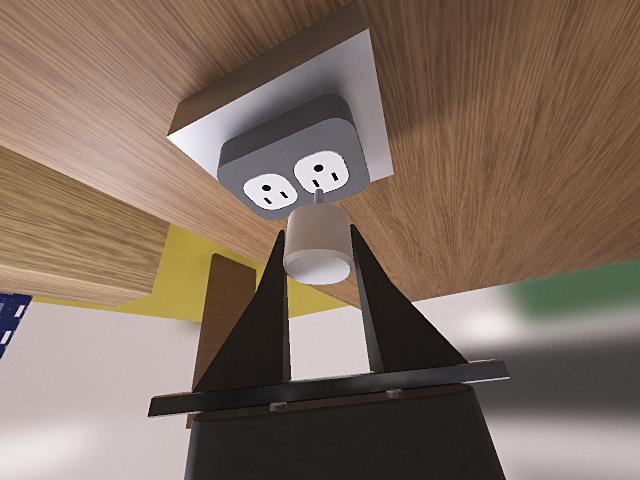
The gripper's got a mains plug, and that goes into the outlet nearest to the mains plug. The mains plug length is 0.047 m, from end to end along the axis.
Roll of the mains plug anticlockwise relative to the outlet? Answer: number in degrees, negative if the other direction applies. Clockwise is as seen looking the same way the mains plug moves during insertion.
-21.5
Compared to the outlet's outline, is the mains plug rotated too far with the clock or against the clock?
with
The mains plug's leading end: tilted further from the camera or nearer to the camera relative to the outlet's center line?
Further
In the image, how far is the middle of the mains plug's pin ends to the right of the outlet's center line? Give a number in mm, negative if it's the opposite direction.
-3.4
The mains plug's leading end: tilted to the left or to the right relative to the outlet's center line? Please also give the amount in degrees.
5.0° right
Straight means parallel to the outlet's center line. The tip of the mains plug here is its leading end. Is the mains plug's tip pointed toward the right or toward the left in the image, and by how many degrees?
Toward the right, 5.0°
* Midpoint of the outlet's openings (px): [322, 174]
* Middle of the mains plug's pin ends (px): [319, 199]
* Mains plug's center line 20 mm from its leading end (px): [319, 225]
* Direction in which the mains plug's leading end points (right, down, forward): [0.01, -0.79, 0.62]
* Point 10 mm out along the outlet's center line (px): [323, 187]
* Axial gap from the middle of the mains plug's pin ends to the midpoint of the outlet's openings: 19.1 mm
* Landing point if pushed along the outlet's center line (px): [316, 174]
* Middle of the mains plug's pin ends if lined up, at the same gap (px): [325, 199]
